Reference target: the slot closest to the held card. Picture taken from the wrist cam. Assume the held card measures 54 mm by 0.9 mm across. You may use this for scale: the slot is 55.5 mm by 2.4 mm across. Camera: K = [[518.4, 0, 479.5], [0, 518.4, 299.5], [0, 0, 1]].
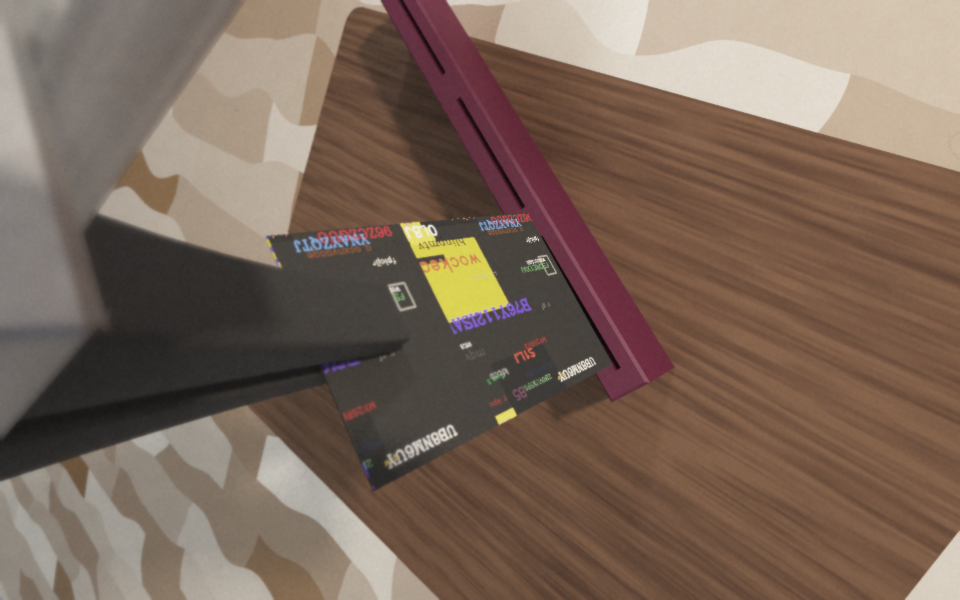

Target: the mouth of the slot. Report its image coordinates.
(577, 300)
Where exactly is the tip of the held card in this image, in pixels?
(567, 286)
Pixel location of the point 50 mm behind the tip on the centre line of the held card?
(451, 318)
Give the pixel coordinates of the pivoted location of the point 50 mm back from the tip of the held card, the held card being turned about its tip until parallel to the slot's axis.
(478, 289)
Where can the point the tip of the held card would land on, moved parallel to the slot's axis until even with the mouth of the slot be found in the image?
(597, 285)
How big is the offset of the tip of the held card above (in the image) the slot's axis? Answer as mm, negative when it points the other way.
4.9
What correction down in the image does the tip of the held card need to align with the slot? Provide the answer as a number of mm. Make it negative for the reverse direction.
4.9
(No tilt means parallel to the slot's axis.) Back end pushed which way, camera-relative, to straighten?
Toward the camera.
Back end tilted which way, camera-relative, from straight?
Away from the camera.
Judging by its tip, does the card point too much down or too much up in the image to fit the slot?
up
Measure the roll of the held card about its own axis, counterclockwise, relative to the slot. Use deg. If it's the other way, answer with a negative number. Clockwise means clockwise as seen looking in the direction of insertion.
-2
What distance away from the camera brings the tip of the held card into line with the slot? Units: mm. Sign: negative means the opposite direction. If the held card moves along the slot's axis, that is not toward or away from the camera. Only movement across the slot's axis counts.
7.9
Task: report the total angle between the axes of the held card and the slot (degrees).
13°
